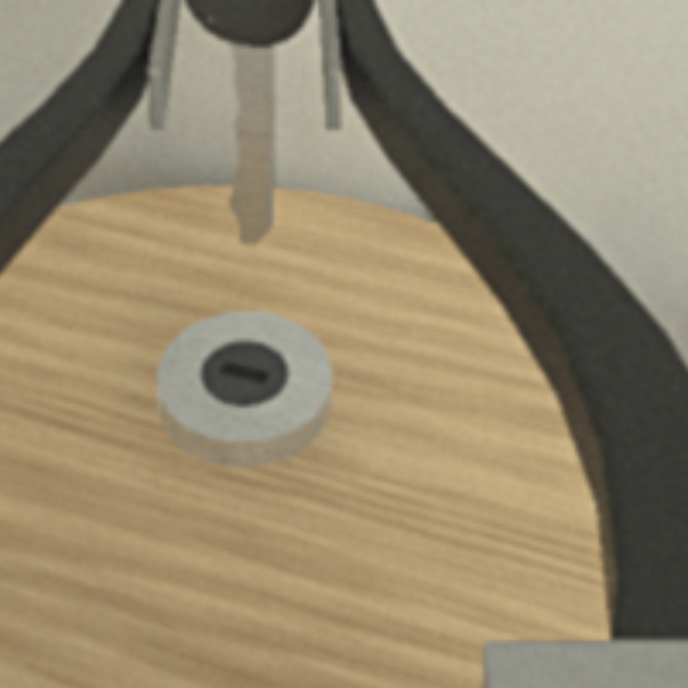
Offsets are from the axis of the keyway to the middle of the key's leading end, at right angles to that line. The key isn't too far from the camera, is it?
Yes, it is.

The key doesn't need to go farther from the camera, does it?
No, it doesn't.

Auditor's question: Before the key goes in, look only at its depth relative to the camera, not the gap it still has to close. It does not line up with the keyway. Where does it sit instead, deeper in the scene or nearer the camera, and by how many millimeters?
Deeper in the scene, 1.5 mm
